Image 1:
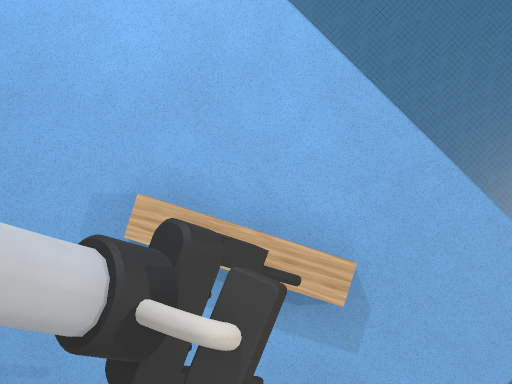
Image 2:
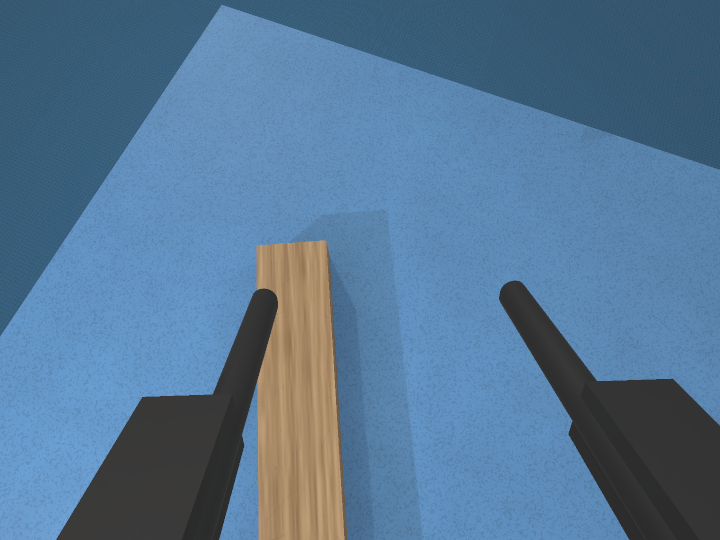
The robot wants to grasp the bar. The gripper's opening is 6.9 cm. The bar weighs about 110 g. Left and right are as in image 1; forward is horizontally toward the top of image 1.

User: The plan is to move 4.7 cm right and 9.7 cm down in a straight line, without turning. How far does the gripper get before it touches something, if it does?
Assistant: About 8.7 cm
